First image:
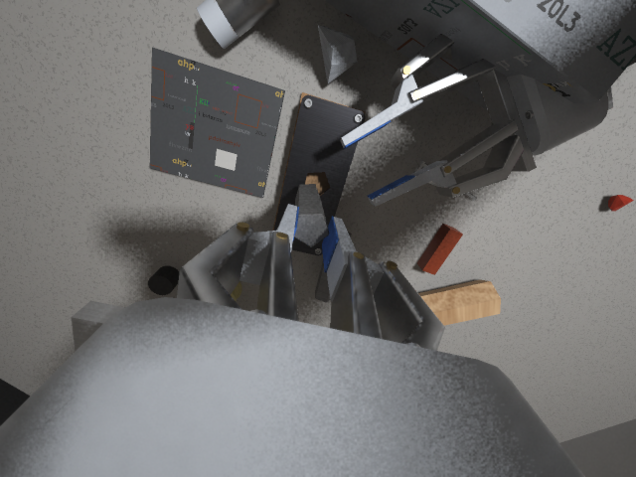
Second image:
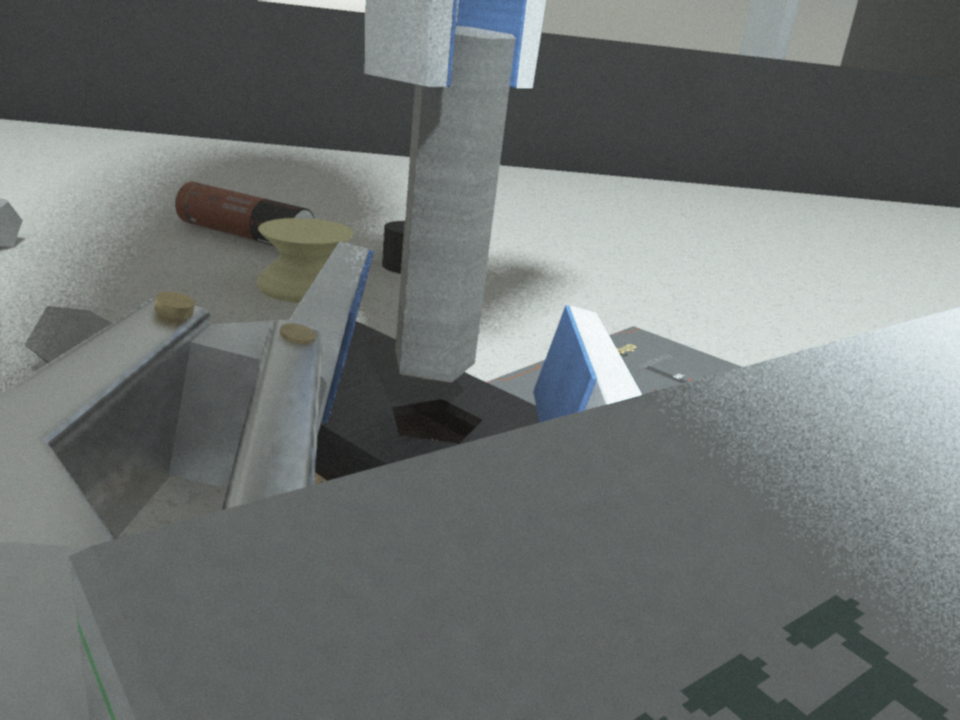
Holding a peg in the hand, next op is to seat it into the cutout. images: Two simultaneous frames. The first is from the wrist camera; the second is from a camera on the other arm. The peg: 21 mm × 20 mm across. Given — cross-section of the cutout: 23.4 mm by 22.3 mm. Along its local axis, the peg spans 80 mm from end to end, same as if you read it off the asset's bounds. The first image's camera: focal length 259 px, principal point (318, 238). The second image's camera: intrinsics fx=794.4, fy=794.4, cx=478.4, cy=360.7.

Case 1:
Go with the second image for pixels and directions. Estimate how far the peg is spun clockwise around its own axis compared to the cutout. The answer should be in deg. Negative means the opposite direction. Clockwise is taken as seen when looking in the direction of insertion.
2
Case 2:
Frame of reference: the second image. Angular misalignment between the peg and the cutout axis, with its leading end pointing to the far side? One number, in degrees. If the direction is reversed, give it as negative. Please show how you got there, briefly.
Leading end at (432, 365)
50 mm back along its center line: (451, 169)
If it were straight, that would be at (449, 167)
The difference has a component of 1.3 px to the near side
At about 0.81 px/mm, that's 1.3 / 0.81 = 1.6 mm
Its rear end leans asin(1.6 / 50) = 2° that way, so its leading end points to the far side
Answer: 2
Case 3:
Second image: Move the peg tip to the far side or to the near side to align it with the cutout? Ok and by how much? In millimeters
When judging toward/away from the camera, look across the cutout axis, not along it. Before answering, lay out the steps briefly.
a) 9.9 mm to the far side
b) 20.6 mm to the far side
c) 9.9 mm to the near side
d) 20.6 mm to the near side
The second image: leading end at (432, 365), cutout at (435, 420)
The first image: leading end at (307, 194), cutout at (316, 184)
Let g be the gap along the axis, d the offset away from the second image's camera, and s the offset to the right in the second image
s ≈ -2.0 mm
In the second image it looks 13.9 mm out along the axis: 0.88 g + 0.47 d = 13.9
In the first image it looks -8.6 mm across the axis (right is positive): -0.94 d - 0.34 s = -8.6
Solving: g = 10.5 mm, d = 9.9 mm
Answer: c
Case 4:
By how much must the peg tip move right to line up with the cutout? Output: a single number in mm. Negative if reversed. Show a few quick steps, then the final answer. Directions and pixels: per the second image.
Leading end at (432, 365), cutout at (435, 420)
Gap along the axis ≈ 10.5 mm
Pushed straight in, it lands at (428, 401)
Its miss has a component of 7.9 px left
Scale that way ≈ 3.93 px/mm
Offset = 7.9 / 3.93 = 2.0 mm
Answer: 2.0
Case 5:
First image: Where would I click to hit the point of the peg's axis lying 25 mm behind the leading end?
(308, 202)
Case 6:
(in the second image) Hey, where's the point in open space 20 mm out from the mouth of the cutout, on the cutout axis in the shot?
(442, 346)
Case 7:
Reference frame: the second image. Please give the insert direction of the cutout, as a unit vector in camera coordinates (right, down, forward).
[-0.10, 0.91, 0.40]
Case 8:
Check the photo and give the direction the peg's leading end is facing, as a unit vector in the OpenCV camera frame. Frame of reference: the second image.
[-0.11, 0.90, 0.43]
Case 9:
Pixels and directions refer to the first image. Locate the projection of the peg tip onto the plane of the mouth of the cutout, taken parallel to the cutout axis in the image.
(307, 191)
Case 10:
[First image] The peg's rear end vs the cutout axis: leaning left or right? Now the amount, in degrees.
1° right
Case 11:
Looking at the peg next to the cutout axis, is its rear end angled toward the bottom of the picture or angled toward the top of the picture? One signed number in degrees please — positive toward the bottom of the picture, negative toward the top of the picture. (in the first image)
-1
